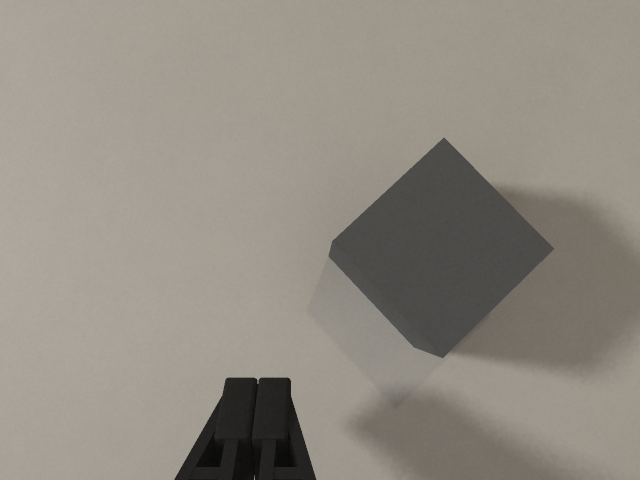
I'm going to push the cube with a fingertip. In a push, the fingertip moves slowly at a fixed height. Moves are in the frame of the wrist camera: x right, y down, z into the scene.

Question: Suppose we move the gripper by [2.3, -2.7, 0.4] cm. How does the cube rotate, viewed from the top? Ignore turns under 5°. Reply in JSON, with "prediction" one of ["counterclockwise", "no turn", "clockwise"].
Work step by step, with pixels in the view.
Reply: The push goes from [259, 399] to [370, 263].
In the view, it goes mostly up.
The center of mass is at [427, 253]. Projected to the push's height, it's at [433, 250].
The push's line passes left of the center of mass.
Pushing up, left of the center of mass, turns it clockwise.
Answer: {"prediction": "clockwise"}
